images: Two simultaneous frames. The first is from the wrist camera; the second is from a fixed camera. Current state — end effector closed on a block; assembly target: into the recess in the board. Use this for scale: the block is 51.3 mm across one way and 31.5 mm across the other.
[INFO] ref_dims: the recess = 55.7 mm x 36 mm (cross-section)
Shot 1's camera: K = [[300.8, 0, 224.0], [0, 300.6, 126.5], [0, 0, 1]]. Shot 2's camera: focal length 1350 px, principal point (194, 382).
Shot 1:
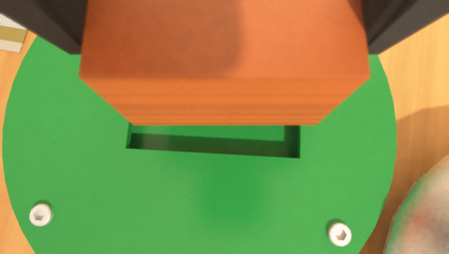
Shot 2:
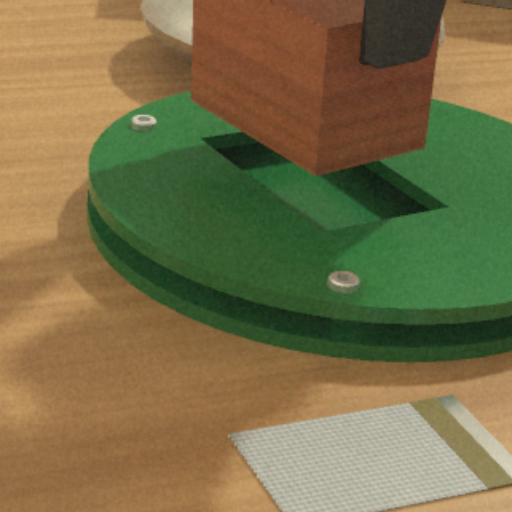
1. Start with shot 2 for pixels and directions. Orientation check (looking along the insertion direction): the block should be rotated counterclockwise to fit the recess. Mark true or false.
False

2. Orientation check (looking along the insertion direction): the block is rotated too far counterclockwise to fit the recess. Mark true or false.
True

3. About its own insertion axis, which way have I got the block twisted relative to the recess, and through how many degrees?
Counterclockwise, through 3 degrees.

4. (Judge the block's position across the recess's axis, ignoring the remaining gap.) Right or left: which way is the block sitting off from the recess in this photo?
left

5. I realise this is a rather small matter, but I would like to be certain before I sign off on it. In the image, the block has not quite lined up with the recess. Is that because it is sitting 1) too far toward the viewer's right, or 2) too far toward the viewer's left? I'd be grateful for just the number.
2

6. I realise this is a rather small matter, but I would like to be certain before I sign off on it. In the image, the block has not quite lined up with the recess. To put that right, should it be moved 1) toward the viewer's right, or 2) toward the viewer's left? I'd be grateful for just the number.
1

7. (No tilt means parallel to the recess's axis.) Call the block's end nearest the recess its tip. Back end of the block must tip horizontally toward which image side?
Right
